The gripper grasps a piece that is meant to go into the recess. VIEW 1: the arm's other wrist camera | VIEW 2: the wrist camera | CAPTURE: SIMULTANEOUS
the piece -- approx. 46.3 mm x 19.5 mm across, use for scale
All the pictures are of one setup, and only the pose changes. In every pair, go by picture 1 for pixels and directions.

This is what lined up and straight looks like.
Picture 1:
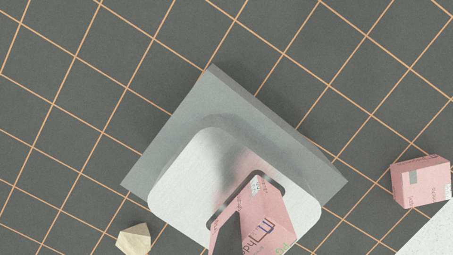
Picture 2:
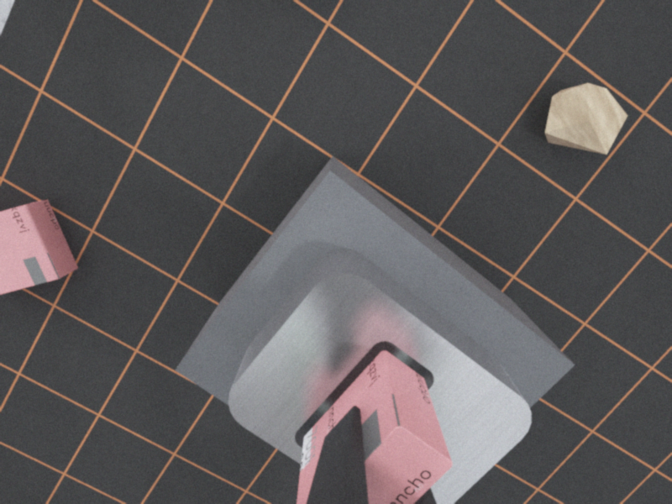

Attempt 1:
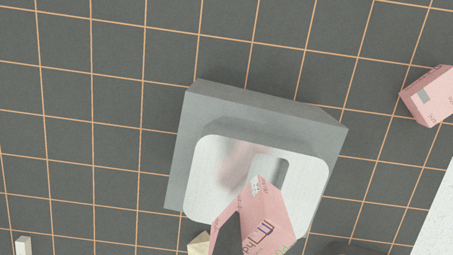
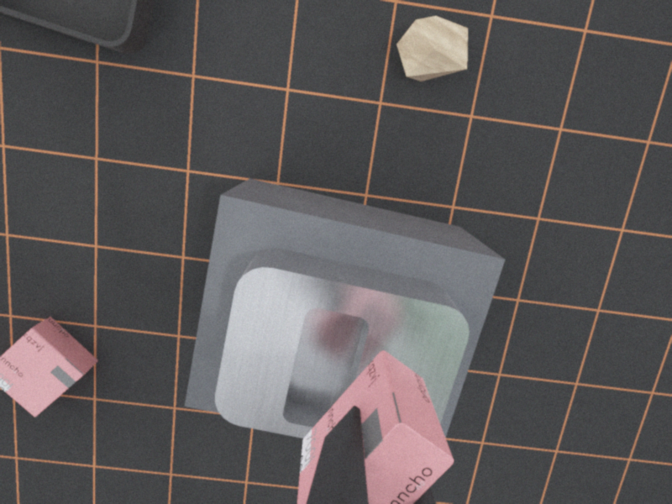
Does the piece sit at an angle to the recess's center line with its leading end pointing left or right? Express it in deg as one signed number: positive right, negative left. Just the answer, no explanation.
0.0
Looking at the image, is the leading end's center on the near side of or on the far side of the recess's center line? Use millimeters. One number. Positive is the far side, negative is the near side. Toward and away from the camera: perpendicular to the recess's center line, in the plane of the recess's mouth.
-3.6
